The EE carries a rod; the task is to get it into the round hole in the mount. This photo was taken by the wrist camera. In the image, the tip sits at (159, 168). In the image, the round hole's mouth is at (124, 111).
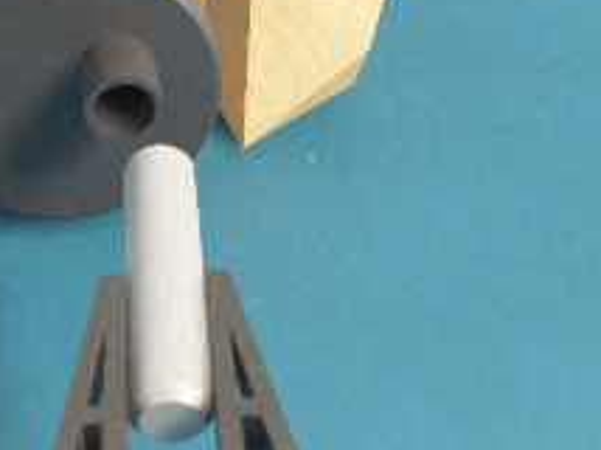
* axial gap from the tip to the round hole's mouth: 20.6 mm
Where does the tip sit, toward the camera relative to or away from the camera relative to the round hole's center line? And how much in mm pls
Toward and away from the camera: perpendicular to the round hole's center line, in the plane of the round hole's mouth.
2.9 mm toward
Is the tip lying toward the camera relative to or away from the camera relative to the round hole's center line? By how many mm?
2.9 mm toward
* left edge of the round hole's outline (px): (92, 116)
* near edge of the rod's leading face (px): (156, 147)
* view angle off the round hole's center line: 35°
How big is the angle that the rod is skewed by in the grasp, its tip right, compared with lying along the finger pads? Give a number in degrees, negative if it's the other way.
0
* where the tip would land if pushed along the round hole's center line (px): (145, 93)
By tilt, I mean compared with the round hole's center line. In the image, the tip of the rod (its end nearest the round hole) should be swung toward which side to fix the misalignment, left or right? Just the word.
left
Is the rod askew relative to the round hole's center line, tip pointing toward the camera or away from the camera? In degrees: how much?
2° away
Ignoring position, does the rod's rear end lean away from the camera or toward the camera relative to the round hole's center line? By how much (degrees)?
2° toward
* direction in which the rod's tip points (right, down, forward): [-0.06, -0.67, 0.74]
